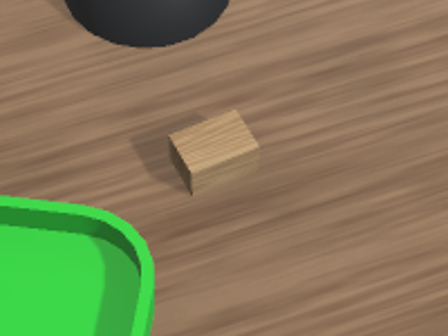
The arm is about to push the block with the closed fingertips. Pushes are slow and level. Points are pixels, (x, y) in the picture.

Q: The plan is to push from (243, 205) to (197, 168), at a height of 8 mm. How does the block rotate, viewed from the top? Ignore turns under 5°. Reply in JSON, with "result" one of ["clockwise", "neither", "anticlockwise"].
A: {"result": "clockwise"}
